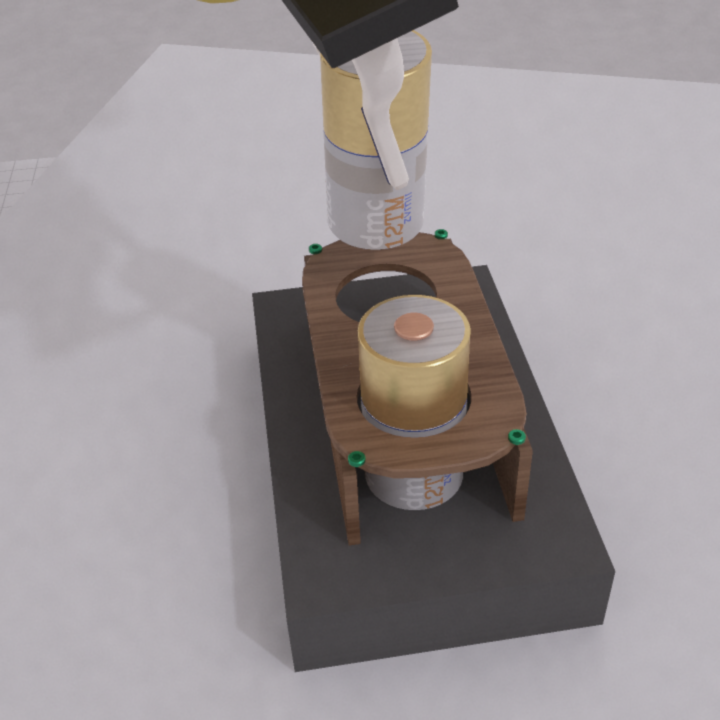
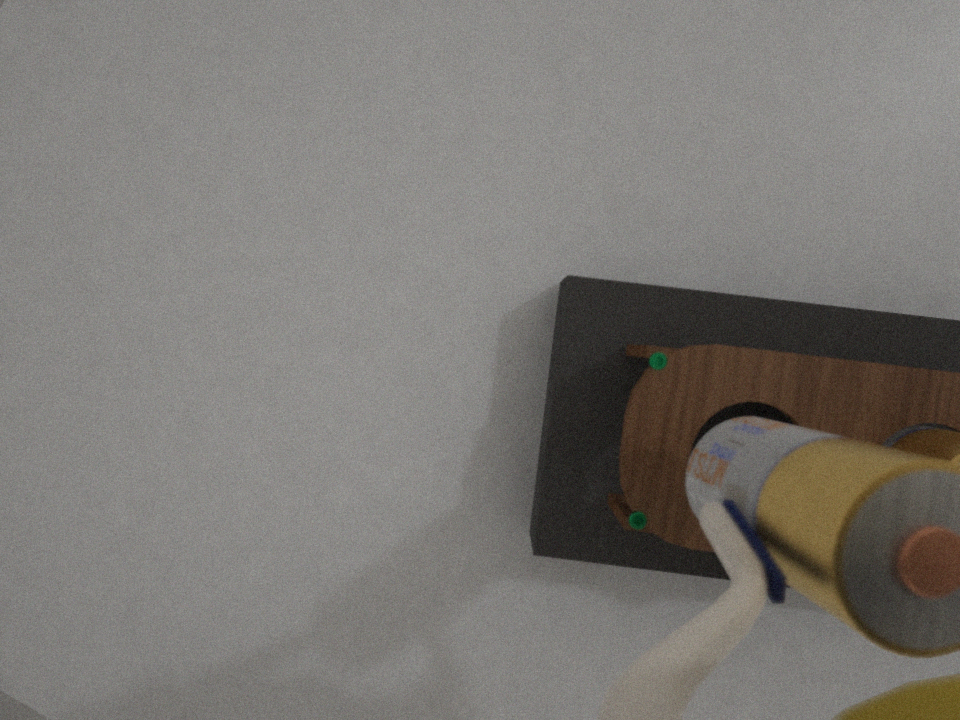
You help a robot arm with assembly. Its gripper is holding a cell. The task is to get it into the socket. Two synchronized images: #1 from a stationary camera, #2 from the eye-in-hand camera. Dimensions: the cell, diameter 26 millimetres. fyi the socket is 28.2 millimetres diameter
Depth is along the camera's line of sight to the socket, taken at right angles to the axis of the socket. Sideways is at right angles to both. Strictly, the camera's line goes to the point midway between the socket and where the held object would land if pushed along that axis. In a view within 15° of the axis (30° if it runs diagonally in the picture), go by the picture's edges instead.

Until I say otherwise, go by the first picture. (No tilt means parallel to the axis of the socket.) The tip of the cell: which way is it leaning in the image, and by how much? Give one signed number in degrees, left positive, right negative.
2°
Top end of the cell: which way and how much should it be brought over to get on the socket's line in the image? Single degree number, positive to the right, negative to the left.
-2°
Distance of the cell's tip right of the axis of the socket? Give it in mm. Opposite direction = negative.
-2.3
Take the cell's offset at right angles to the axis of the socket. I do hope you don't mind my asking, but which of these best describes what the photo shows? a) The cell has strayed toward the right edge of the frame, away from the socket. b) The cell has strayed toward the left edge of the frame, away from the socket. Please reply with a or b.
b
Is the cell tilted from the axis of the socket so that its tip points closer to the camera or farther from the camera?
farther
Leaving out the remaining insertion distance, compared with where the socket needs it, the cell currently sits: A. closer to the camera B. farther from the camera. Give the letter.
B
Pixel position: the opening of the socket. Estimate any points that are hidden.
[385, 293]
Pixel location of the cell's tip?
[375, 219]
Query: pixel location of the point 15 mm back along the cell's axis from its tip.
[375, 173]
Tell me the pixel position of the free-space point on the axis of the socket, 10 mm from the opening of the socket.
[385, 264]
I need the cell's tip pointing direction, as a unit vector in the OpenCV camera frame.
[0.01, 0.68, 0.74]
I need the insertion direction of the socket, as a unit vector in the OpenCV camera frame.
[0.04, 0.74, 0.67]
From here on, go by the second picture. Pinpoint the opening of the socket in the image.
[750, 461]
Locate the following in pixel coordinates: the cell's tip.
[746, 479]
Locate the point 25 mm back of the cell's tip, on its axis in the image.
[817, 510]
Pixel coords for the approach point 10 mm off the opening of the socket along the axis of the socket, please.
[768, 469]
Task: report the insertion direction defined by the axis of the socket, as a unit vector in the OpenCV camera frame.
[0.03, -0.03, 1.00]
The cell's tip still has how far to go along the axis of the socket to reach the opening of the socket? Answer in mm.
19.5 mm
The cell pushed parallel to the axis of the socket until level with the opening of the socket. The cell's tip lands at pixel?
[715, 461]
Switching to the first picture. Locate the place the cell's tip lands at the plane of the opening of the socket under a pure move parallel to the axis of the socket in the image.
[377, 276]
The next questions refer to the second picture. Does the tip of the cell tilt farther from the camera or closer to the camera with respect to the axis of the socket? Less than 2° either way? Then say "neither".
closer
